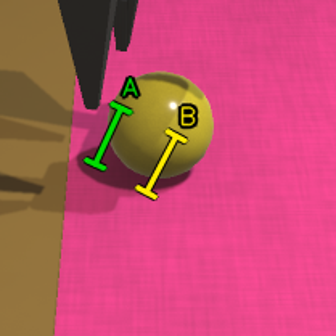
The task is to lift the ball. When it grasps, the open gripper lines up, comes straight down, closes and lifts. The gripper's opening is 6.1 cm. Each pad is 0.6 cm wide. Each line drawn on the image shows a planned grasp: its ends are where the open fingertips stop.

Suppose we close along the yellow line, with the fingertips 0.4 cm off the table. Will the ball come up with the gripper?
Yes
